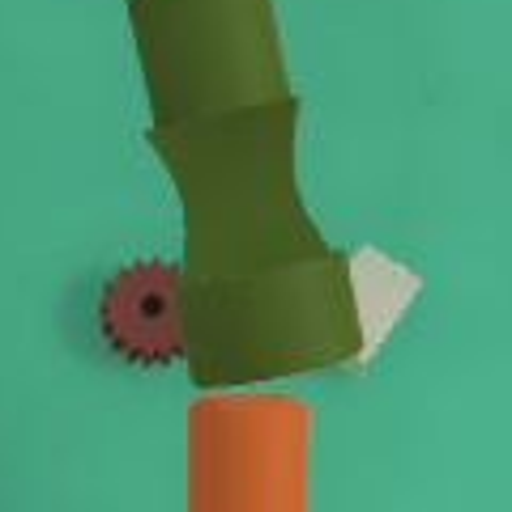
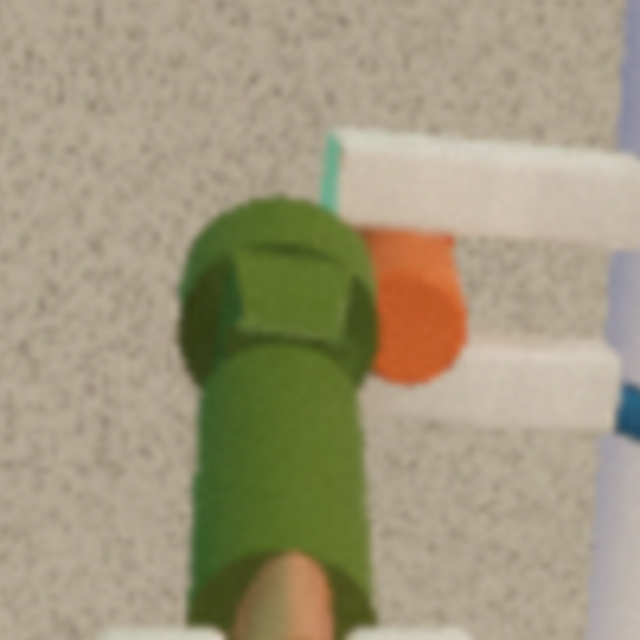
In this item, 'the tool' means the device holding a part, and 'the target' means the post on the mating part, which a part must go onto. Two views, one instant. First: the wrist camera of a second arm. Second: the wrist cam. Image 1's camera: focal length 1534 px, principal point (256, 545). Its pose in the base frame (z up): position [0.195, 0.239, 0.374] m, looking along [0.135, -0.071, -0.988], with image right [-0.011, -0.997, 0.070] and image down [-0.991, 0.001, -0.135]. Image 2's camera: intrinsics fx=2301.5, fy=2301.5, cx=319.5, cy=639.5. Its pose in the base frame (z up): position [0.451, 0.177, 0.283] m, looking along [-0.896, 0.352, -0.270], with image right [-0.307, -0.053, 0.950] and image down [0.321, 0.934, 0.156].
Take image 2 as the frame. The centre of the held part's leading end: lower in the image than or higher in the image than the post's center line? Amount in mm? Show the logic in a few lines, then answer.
Leading end at (278, 286), post at (408, 329)
Gap along the axis ≈ 2.3 mm
Pushed straight on, it lands at (278, 281)
Its miss has a component of 47.5 px toward the top of the picture
Scale that way ≈ 9.86 px/mm
Offset = 47.5 / 9.86 = 4.8 mm
Answer: 4.8 mm higher
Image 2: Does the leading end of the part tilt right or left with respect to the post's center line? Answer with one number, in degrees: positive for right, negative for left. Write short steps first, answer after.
Leading end at (278, 286)
50 mm back along its center line: (280, 553)
If it were straight, that would be at (263, 419)
The difference has a component of 15.6 px right
At about 12.55 px/mm, that's 15.6 / 12.55 = 1.2 mm
Its rear end leans asin(1.2 / 50) = 1° that way, so its leading end points left
Answer: -1
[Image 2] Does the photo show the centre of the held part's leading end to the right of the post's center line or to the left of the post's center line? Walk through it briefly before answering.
Leading end at (278, 286), post at (408, 329)
Gap along the axis ≈ 2.3 mm
Pushed straight on, it lands at (278, 281)
Its miss has a component of 130.0 px left
Scale that way ≈ 9.99 px/mm
Offset = 130.0 / 9.99 = 13.0 mm
Answer: left
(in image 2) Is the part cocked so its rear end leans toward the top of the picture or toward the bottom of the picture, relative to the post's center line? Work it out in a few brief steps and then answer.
Leading end at (278, 286)
50 mm back along its center line: (280, 553)
If it were straight, that would be at (263, 419)
The difference has a component of 138.5 px toward the bottom of the picture
At about 12.04 px/mm, that's 138.5 / 12.04 = 11.5 mm
Its rear end leans asin(11.5 / 50) = 13° that way, so its leading end points toward the top of the picture
Answer: down
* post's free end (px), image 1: (248, 396)
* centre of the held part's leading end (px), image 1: (278, 367)
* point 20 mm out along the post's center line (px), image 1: (250, 194)
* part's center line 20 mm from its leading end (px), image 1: (238, 184)
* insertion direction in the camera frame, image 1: [-0.01, 0.99, 0.17]
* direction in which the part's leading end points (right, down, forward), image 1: [0.21, 0.95, 0.22]
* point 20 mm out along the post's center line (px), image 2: (415, 378)
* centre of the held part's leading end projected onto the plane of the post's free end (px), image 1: (278, 388)
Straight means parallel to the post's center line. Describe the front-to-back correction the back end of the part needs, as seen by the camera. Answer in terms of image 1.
Leaning away from the camera
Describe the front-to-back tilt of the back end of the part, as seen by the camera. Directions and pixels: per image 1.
Leaning toward the camera
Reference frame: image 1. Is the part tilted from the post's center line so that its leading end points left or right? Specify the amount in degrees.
13 degrees right
